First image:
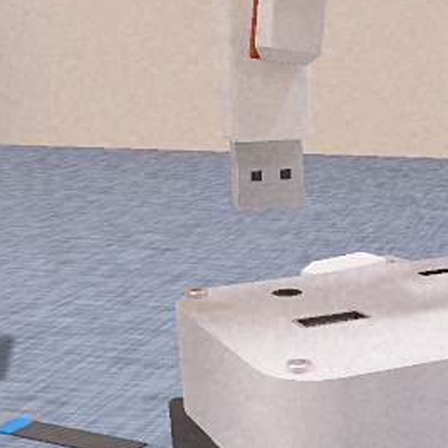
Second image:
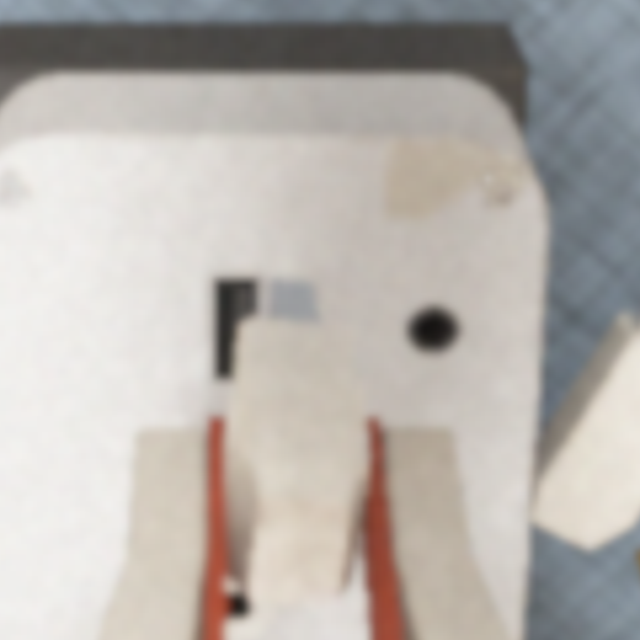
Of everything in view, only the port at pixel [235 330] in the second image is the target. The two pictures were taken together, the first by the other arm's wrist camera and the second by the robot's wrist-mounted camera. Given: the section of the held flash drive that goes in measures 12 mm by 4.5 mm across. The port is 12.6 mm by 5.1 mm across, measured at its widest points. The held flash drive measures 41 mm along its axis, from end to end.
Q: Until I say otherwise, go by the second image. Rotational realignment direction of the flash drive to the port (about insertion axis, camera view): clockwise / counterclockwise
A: counterclockwise
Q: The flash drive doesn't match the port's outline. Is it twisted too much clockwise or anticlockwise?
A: clockwise
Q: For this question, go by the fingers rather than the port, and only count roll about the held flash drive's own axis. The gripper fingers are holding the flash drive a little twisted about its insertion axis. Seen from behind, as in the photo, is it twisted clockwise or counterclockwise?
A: Clockwise
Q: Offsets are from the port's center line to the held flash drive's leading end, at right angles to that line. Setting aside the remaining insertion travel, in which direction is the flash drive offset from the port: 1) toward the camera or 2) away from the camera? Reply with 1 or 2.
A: 1
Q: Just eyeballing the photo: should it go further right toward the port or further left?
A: It should go further left.
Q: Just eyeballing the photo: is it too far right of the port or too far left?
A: It's too far right.
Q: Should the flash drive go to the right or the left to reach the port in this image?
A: The left
